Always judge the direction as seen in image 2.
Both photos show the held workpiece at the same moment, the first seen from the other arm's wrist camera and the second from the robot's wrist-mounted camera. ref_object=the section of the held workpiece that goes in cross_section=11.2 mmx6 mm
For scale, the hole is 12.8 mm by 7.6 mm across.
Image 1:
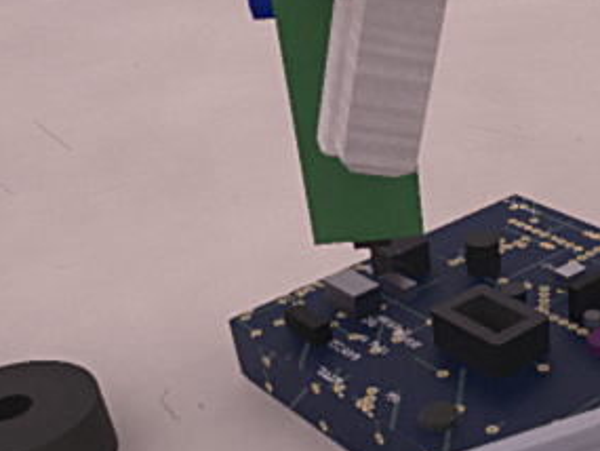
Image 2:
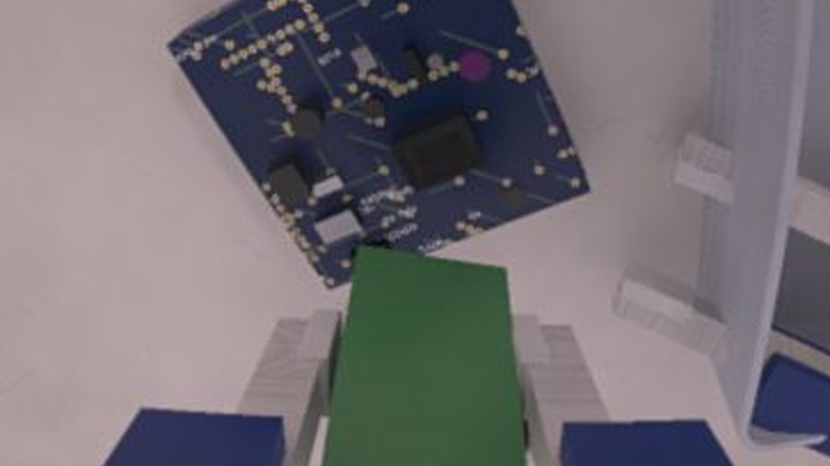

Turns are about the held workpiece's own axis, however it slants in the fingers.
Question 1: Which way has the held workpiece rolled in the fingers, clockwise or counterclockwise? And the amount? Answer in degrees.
clockwise, 8°
